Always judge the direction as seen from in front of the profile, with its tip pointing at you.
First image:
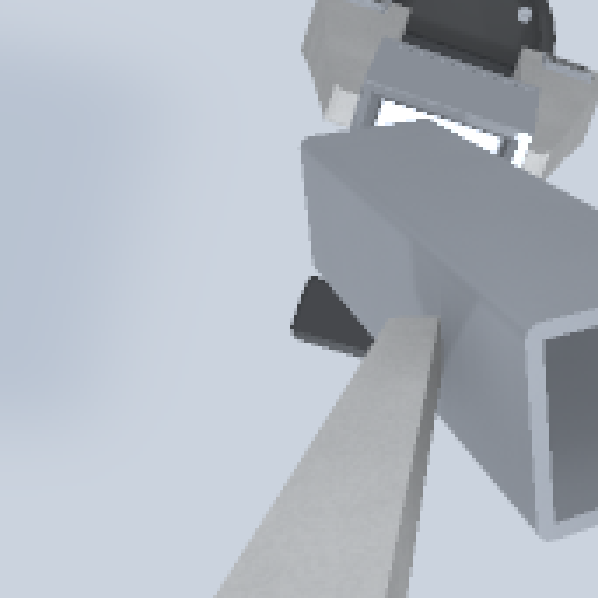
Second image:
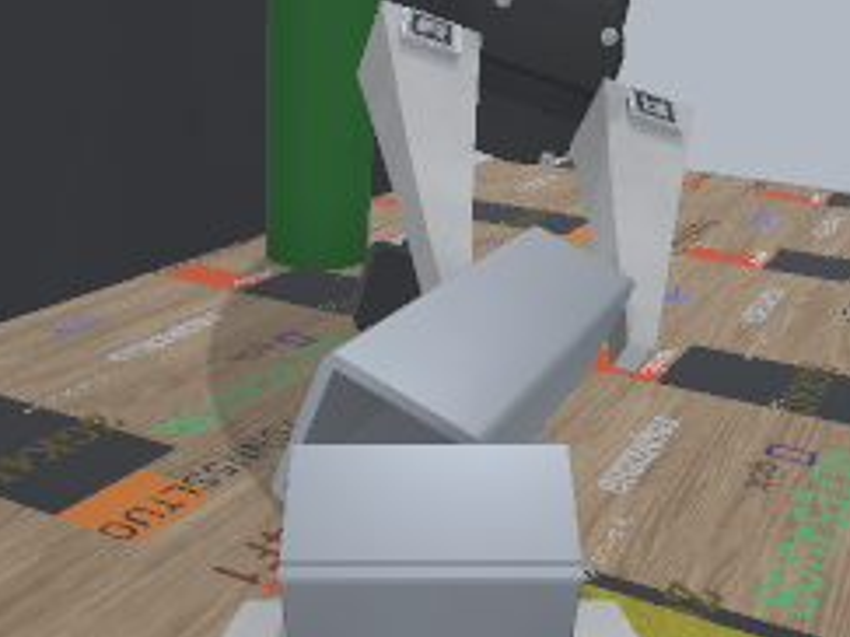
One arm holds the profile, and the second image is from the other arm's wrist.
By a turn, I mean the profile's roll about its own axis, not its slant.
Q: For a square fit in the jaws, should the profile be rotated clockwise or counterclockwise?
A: counterclockwise
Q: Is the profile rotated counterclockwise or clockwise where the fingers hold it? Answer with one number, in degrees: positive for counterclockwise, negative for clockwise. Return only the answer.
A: -4
